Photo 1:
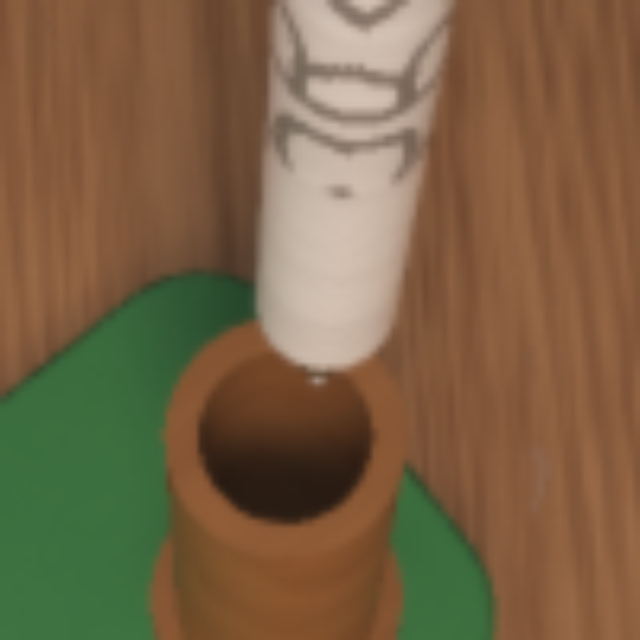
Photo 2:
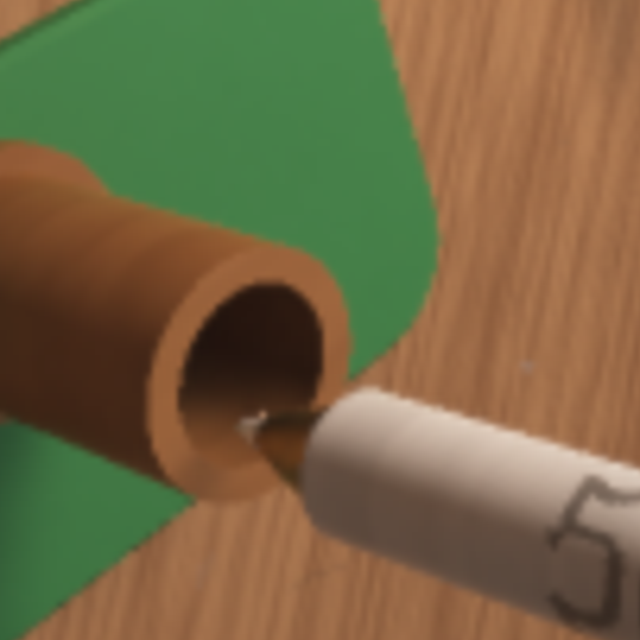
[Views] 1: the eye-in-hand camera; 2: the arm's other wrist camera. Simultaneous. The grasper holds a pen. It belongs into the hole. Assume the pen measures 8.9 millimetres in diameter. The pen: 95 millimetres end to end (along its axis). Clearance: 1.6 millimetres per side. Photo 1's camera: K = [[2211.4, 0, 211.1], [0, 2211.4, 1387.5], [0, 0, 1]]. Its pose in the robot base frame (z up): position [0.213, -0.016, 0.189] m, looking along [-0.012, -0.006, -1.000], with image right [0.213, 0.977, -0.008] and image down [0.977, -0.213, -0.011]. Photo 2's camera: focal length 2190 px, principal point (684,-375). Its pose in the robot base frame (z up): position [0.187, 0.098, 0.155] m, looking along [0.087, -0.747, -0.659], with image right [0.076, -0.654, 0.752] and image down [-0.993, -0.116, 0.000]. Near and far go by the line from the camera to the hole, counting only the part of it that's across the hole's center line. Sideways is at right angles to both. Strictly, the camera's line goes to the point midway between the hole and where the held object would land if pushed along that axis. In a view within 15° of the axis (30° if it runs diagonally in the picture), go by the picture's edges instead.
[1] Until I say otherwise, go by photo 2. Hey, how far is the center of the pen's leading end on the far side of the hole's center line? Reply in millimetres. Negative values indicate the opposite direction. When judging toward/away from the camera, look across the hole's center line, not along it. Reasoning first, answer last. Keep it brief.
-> Photo 2: leading end at (243,426), hole at (253,373)
Photo 1: leading end at (316,377), hole at (285,437)
Let g be the gap along the axis, d the offset away from photo 2's camera, and s the offset downward in photo 2
s ≈ 3.2 mm
In photo 2 it looks 0.6 mm out along the axis: 0.66 g + 0.75 d - 0.01 s = 0.6
In photo 1 it looks 1.9 mm across the axis (right is positive): -0.99 d + 0.13 s = 1.9
Solving: g = 2.7 mm, d = -1.5 mm
So: -1.5

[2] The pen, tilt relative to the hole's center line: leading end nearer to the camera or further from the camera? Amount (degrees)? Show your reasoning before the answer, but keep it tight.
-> If it were straight, the pen would be seen about 42° from end-on
It's seen about 40° from end-on
Its rear end leans 42 - 40 = 2° nearer to the camera, so its leading end points further from the camera
So: Further, 2°

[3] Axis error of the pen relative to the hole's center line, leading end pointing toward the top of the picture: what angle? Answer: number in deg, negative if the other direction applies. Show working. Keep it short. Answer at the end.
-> Leading end at (243,426)
30 mm back along its center line: (575,539)
If it were straight, that would be at (577,556)
The difference has a component of 15.2 px toward the top of the picture
At about 19.42 px/mm, that's 15.2 / 19.42 = 0.8 mm
Its rear end leans asin(0.8 / 30) = 2° that way, so its leading end points toward the bottom of the picture
So: -2
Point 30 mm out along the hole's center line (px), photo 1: (299,197)
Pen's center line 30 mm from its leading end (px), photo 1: (347,134)
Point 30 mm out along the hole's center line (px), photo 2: (578,491)
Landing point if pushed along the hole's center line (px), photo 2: (218,416)
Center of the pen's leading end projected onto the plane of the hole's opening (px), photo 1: (315,395)

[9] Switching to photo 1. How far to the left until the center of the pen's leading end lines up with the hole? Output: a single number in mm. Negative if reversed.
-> 1.8
